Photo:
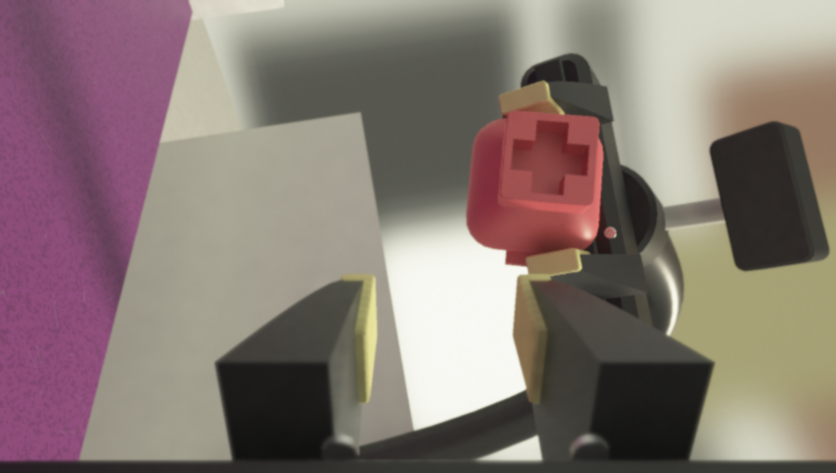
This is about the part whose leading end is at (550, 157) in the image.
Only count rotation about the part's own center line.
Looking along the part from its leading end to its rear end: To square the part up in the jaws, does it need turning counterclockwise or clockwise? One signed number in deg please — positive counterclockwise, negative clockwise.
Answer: 14

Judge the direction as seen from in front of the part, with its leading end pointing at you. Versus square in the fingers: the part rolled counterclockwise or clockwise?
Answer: Clockwise

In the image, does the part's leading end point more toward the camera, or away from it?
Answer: Toward

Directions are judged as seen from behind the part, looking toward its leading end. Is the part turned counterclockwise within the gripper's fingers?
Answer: Yes

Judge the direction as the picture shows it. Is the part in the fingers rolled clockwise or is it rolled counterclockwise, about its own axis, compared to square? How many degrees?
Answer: 14° clockwise
